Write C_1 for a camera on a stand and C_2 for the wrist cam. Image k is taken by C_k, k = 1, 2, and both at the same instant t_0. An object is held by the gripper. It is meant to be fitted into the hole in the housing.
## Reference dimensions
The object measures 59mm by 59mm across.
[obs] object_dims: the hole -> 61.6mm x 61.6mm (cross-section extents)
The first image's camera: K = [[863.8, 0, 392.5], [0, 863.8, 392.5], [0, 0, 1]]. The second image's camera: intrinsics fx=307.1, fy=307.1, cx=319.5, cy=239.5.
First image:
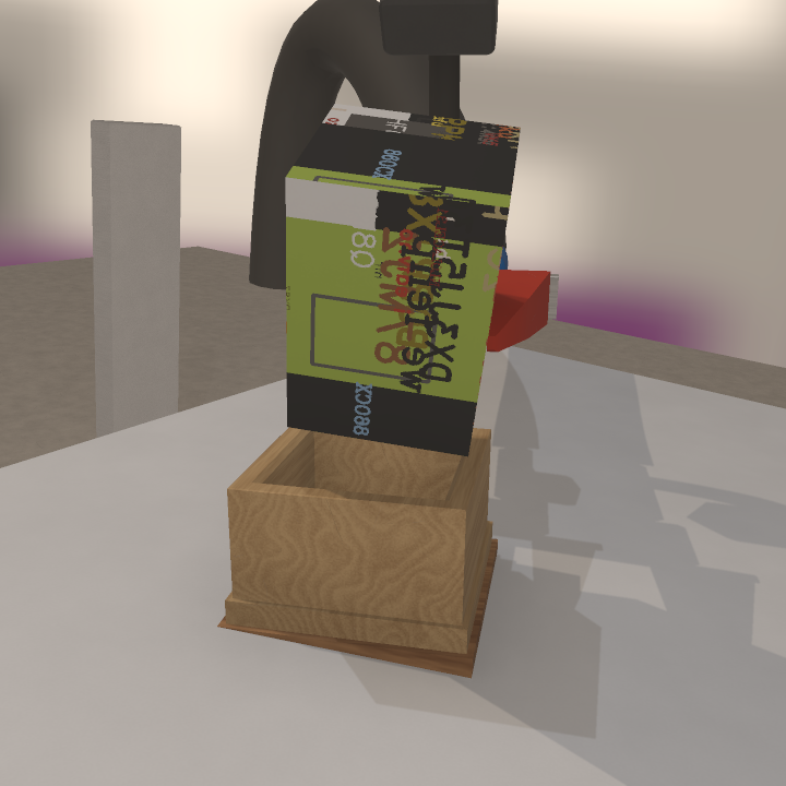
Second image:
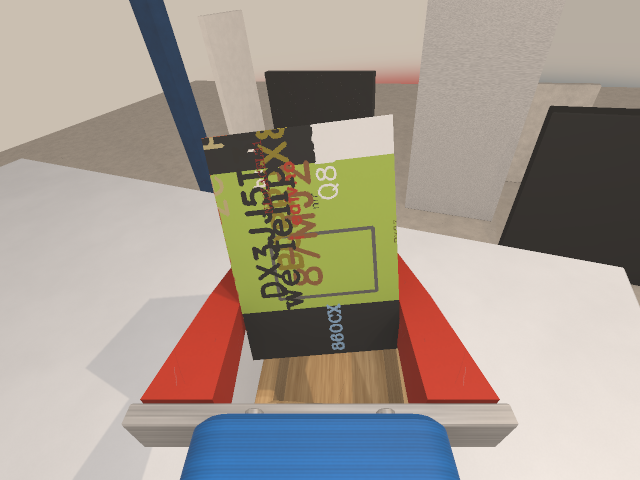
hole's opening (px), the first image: (371, 455)
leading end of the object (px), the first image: (392, 387)
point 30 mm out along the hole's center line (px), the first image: (371, 374)
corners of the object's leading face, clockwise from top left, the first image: (328, 329), (483, 353), (468, 457), (287, 427)
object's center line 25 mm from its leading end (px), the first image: (397, 327)
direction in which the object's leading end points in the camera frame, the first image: [-0.07, 0.79, 0.61]
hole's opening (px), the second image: (338, 342)
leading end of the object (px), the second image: (326, 312)
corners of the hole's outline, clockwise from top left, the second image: (289, 296), (389, 300), (405, 406), (272, 398)
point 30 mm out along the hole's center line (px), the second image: (341, 307)
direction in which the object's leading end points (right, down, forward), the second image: [0.12, 0.94, 0.33]
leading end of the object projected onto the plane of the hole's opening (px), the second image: (325, 342)
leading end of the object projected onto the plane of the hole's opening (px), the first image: (391, 457)
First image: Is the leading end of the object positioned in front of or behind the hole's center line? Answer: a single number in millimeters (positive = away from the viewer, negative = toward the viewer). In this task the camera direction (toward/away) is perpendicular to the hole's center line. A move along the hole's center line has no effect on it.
-1.5
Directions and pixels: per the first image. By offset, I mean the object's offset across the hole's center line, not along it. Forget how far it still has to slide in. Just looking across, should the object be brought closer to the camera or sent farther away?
farther away
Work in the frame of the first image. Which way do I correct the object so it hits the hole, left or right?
left
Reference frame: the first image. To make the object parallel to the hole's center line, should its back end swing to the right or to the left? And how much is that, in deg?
3° left
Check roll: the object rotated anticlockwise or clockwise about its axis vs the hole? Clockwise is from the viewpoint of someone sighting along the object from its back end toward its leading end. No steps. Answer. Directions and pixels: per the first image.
anticlockwise
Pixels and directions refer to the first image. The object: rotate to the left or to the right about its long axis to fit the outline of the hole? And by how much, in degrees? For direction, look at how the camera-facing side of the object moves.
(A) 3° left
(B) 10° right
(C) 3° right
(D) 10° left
A
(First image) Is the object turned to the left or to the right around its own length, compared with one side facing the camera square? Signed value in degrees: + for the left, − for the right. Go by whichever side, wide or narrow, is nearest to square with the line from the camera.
7
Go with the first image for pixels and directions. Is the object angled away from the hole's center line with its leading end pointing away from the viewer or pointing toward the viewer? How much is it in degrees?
21° away
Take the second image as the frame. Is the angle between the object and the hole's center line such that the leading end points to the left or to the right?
right
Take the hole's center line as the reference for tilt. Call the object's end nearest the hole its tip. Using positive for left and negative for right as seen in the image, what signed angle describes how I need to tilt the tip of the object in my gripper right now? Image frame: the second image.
8°
